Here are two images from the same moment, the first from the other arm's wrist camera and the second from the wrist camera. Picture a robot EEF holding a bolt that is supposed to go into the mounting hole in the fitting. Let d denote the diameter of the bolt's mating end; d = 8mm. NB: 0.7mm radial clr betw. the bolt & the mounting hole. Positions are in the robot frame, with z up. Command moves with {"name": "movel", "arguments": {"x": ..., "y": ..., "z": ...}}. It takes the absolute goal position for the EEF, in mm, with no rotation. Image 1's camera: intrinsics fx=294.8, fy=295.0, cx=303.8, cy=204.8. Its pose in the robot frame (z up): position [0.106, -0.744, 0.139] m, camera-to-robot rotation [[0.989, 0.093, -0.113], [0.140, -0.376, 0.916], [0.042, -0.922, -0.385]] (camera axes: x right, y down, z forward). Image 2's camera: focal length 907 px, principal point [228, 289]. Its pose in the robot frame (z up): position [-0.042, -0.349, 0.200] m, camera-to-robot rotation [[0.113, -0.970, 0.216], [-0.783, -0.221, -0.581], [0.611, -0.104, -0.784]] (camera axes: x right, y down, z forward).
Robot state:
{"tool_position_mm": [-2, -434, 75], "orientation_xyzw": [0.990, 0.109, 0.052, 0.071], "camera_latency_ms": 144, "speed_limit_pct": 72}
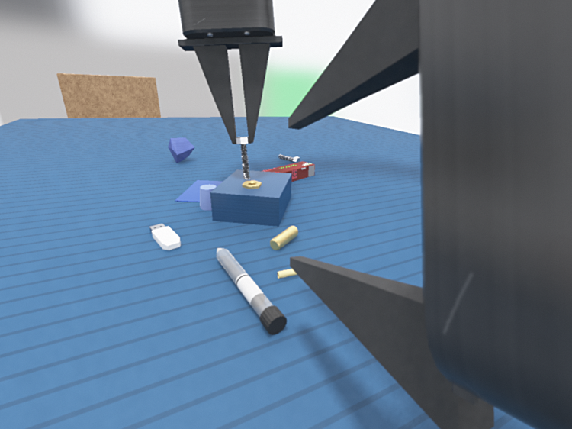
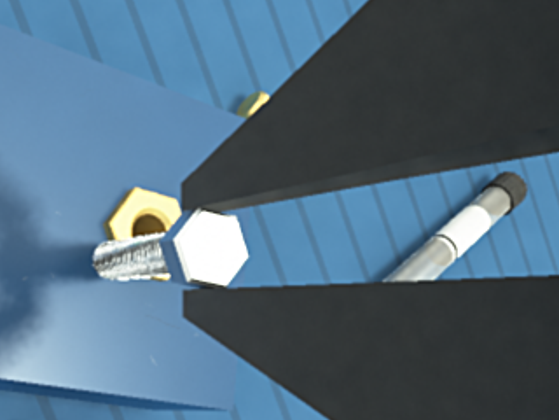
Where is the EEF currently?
[-2, -434, 75]

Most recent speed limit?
72%
